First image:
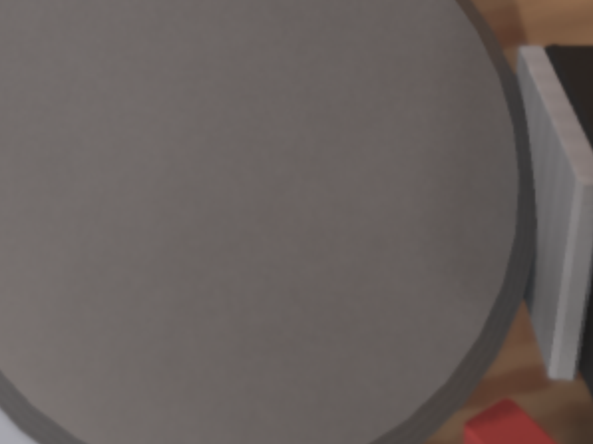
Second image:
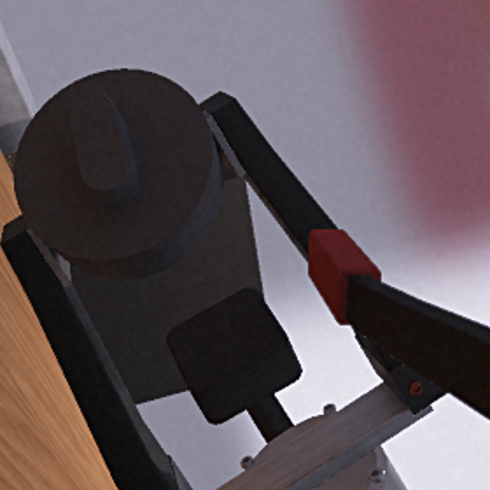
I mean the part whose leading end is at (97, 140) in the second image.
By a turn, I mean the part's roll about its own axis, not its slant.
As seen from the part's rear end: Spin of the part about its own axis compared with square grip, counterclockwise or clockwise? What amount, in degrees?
counterclockwise, 15°

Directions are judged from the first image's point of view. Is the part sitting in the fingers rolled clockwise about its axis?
no

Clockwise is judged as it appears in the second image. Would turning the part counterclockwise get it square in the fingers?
yes

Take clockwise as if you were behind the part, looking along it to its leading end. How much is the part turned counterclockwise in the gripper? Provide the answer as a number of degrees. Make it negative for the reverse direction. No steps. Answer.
15
